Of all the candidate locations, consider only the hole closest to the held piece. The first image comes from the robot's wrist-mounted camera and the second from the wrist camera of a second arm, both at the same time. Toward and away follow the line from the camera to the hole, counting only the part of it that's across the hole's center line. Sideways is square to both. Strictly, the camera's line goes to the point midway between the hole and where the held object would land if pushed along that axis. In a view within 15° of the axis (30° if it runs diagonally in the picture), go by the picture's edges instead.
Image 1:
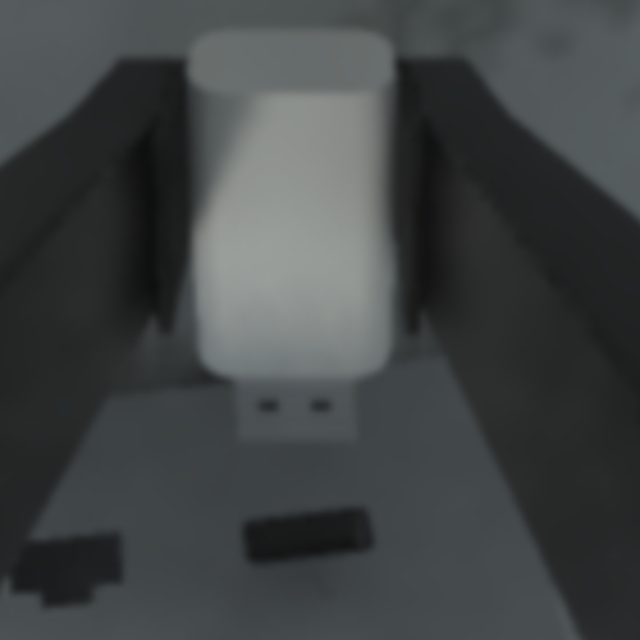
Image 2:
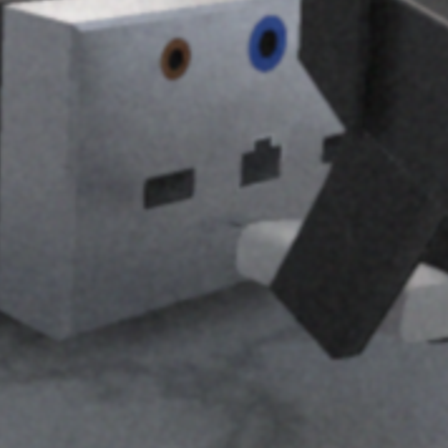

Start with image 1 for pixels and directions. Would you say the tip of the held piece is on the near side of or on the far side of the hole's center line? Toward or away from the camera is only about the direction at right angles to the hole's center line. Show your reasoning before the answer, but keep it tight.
Image 1: tip at (295, 426), hole at (307, 535)
Image 2: tip at (221, 227), hole at (169, 188)
Let g be the gap along the axis, d the offset away from image 1's camera, and s the offset to the right in image 1
s ≈ -0.8 mm
In image 1 it looks 11.3 mm out along the axis: 0.62 g + 0.78 d = 11.3
In image 2 it looks 3.4 mm across the axis (down is positive): 0.95 d + 0.3 s = 3.4
Solving: g = 13.4 mm, d = 3.8 mm
Answer: far side
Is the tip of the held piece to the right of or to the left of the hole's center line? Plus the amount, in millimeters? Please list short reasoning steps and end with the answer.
Tip at (295, 426), hole at (307, 535)
Gap along the axis ≈ 13.4 mm
Pushed straight in, it lands at (299, 508)
Its miss has a component of 7.6 px left
Scale that way ≈ 9.31 px/mm
Offset = 7.6 / 9.31 = 0.8 mm
Answer: left, 0.8 mm
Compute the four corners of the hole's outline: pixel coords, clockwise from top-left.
(247, 525), (361, 511), (368, 545), (253, 560)
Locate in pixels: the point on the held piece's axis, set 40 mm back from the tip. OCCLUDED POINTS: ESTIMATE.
(292, 124)
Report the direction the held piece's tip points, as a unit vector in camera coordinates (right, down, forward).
[0.00, 0.79, 0.62]
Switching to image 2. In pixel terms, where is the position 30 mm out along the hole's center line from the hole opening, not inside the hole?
(291, 233)
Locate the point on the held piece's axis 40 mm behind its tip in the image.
(399, 297)
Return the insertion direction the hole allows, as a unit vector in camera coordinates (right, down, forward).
[-0.62, -0.14, 0.77]
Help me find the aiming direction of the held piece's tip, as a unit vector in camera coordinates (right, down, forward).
[-0.61, -0.14, 0.78]
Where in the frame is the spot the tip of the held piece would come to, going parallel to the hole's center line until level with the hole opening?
(170, 207)
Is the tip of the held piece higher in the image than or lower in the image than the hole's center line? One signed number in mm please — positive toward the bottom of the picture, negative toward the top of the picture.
3.4
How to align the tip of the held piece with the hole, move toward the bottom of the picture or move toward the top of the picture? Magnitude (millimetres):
up, 3.4 mm
